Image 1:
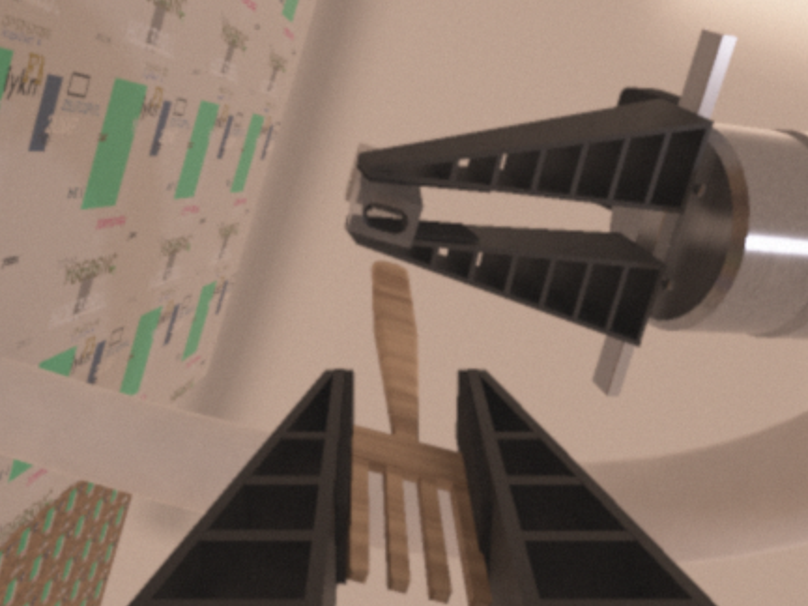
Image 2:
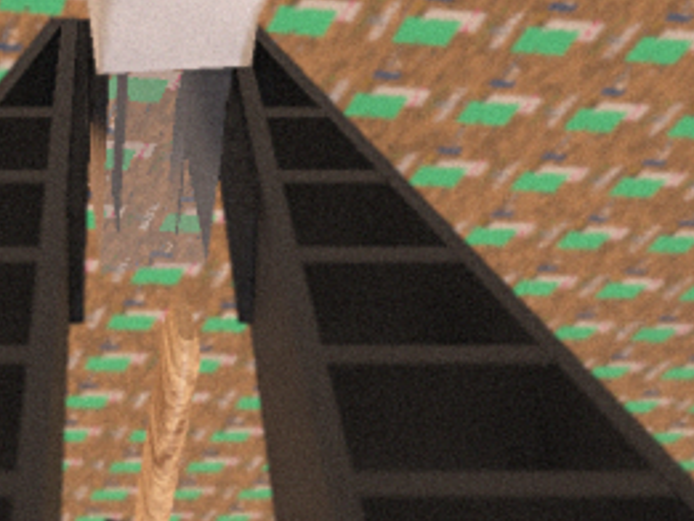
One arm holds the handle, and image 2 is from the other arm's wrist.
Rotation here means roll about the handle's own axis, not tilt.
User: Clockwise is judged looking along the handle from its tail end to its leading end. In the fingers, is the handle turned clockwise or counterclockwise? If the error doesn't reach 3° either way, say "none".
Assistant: clockwise
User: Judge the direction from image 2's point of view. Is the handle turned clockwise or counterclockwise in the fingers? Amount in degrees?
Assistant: counterclockwise, 16.8°
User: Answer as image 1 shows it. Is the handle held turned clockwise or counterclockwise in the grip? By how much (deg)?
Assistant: clockwise, 16.8°
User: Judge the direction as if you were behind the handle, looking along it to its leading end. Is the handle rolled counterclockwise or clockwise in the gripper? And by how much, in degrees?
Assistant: clockwise, 16.8°
